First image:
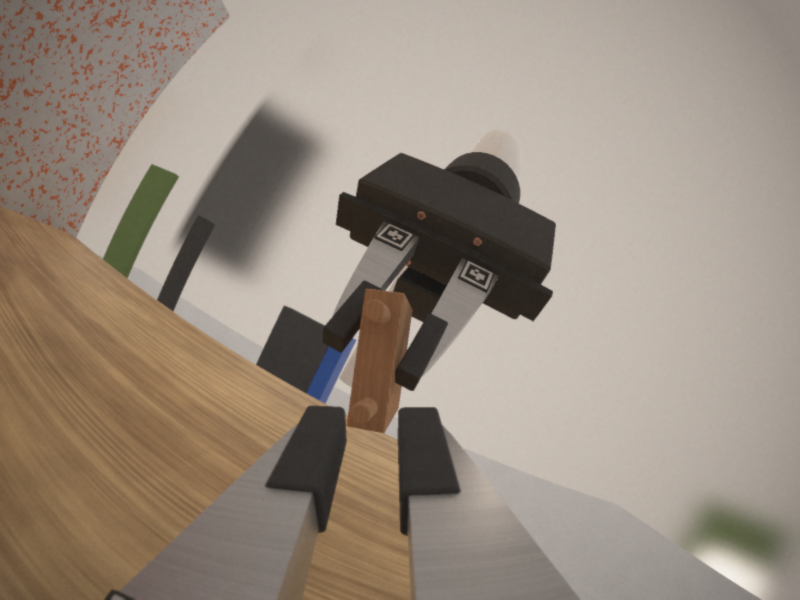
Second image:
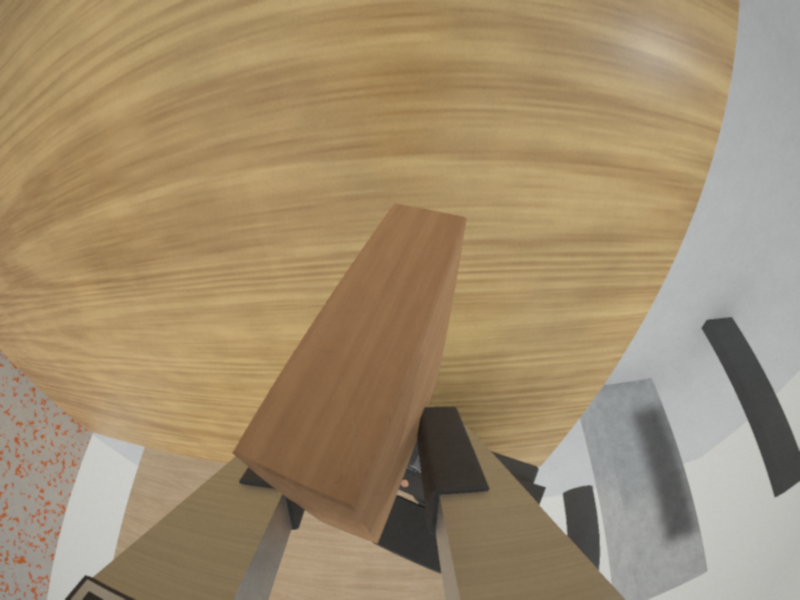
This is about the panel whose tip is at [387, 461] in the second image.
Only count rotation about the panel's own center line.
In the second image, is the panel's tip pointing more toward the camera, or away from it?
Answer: away
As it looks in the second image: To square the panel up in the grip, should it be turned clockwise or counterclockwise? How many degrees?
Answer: counterclockwise, 20°
